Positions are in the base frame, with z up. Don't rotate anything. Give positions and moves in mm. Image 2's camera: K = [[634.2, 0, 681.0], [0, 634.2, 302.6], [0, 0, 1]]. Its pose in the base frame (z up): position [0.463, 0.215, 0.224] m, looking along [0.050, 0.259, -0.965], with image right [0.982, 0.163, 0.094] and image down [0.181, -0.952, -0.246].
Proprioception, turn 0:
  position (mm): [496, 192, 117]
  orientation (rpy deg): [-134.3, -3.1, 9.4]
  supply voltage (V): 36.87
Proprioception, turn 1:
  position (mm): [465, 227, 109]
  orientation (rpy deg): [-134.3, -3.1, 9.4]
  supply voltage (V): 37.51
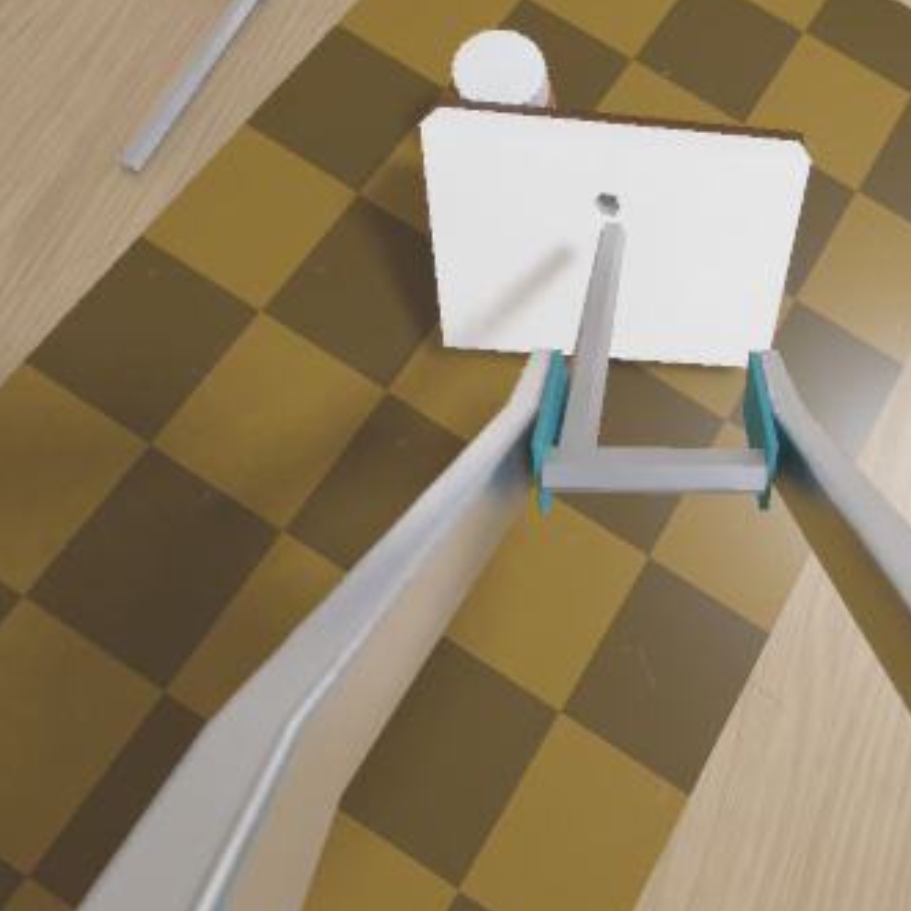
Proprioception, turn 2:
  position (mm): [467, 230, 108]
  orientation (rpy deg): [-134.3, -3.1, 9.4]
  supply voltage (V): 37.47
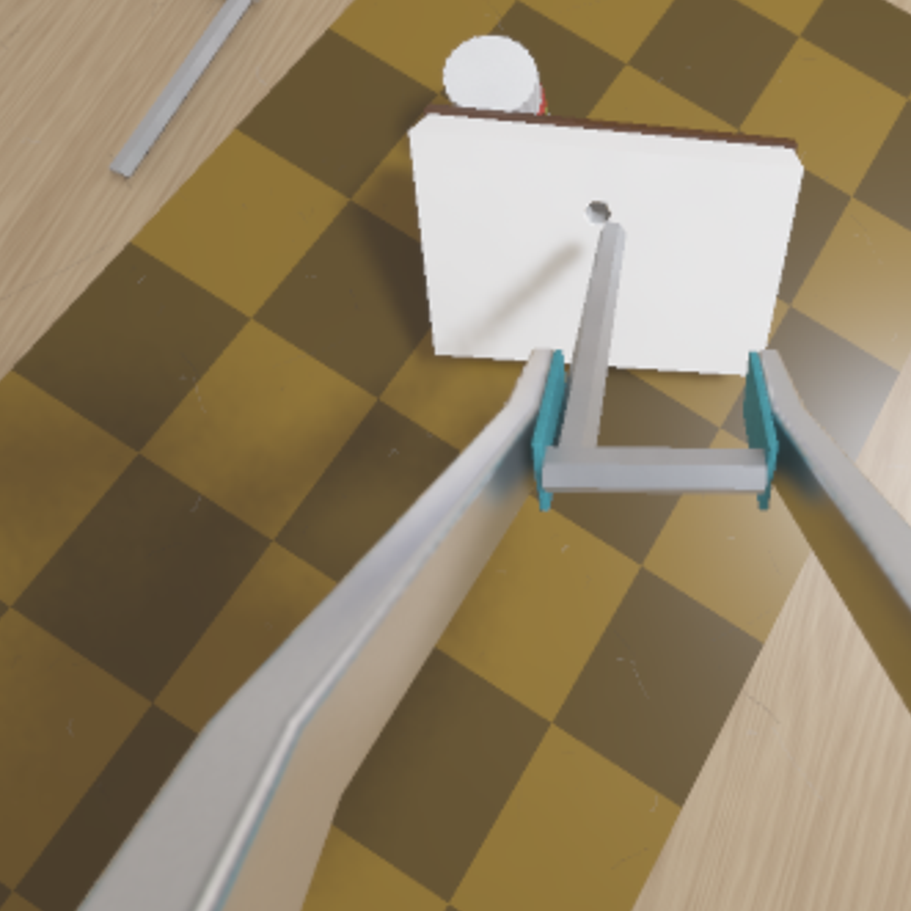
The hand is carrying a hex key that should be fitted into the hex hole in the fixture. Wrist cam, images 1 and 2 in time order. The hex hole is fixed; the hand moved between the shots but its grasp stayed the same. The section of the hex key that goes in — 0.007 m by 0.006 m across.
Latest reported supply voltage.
37.47 V
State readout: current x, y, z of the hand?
[467, 230, 108]
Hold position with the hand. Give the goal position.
[467, 230, 108]
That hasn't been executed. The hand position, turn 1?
[465, 227, 109]
